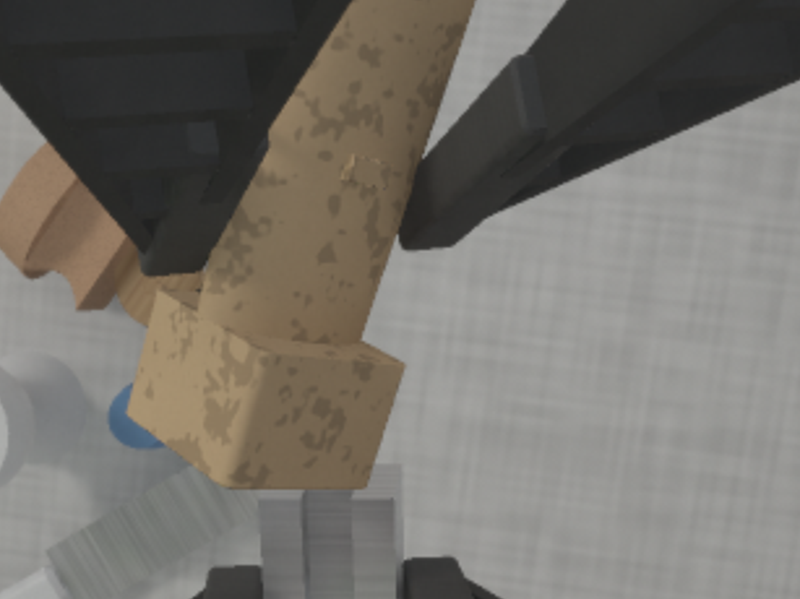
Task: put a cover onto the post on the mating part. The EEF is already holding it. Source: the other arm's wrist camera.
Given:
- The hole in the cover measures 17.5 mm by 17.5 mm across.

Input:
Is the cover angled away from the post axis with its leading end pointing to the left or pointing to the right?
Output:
Left

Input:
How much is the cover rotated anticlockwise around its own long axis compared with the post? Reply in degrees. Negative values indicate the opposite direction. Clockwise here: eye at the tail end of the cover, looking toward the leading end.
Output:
47

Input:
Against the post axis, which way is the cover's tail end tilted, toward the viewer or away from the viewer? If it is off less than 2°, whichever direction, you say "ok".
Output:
Toward

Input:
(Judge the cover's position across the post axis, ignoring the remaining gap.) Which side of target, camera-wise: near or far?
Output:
Near.

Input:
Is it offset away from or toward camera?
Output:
Toward

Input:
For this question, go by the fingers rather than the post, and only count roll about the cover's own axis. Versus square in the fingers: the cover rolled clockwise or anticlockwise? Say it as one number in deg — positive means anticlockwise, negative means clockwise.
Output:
22

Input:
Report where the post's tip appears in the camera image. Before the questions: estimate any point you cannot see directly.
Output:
(333, 480)

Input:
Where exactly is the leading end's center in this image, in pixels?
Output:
(246, 451)

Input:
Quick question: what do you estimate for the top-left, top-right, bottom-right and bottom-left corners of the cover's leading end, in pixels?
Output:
(120, 412), (264, 419), (371, 490), (223, 490)

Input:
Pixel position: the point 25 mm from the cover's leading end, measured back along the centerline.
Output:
(302, 255)

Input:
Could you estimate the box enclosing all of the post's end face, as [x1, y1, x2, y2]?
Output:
[258, 464, 401, 498]

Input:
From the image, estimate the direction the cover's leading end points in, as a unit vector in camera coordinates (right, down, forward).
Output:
[-0.28, 0.91, 0.29]

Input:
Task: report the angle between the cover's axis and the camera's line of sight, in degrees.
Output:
73

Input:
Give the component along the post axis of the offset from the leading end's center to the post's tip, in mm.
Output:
7

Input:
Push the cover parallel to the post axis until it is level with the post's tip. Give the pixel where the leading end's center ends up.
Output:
(249, 506)

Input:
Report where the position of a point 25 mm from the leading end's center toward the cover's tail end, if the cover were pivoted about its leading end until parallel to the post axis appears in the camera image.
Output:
(234, 245)
